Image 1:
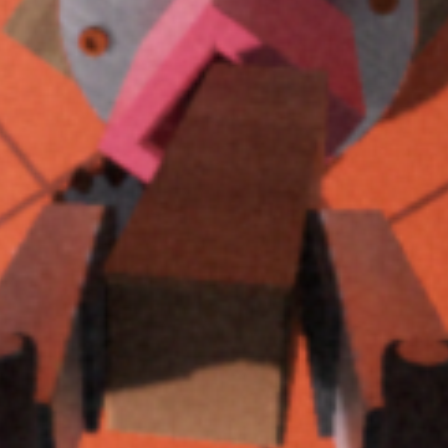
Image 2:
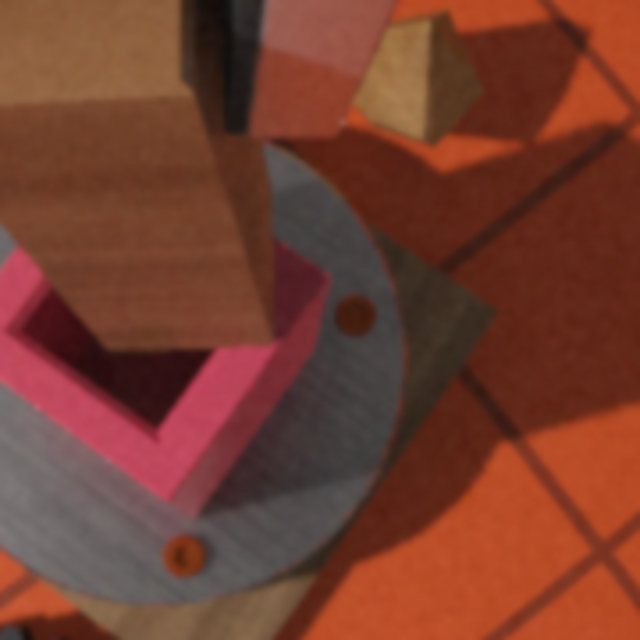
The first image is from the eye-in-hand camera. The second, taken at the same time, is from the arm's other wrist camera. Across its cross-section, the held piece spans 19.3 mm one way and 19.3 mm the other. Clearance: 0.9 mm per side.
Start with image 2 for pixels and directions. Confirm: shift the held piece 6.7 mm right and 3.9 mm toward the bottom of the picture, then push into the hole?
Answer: Not yet. That move goes the wrong way. Tilt the held piece's back end 4.1° right and 3.0° toward the bottom of the picture, pivoting on its tip. Roll it 35.9° clockwise, as seen from its back end. Shift the held piece 6.7 mm left and 3.9 mm toward the bottom of the picture. Then guide it straight in.
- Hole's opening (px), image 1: (230, 133)
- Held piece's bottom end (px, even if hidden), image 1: (269, 121)
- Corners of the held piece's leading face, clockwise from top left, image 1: (217, 67), (324, 73), (319, 173), (216, 167)
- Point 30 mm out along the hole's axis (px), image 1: (218, 208)
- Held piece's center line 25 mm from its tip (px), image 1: (253, 173)
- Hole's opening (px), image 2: (138, 308)
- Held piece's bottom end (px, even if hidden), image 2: (192, 269)
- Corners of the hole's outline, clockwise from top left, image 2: (119, 190), (260, 287), (157, 430), (17, 329)
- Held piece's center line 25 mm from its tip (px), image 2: (162, 208)
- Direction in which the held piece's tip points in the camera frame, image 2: [0.13, 0.29, 0.95]
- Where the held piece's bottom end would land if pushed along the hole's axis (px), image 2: (193, 275)
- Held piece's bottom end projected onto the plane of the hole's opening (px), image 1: (269, 113)
